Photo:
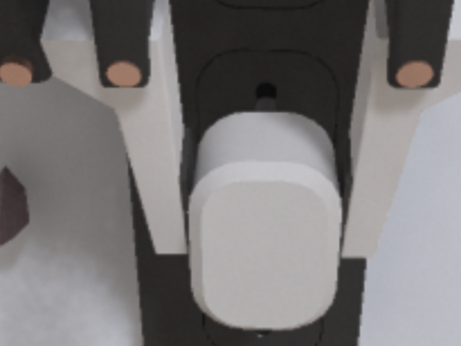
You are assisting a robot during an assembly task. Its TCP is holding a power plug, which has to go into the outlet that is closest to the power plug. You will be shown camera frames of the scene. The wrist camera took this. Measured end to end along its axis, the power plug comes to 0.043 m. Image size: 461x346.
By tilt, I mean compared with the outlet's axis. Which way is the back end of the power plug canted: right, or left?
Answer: It's canted right.

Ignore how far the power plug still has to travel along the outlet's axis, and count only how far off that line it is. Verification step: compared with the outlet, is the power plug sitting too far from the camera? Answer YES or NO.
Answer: NO

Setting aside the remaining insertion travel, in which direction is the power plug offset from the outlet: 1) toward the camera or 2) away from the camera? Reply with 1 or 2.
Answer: 1
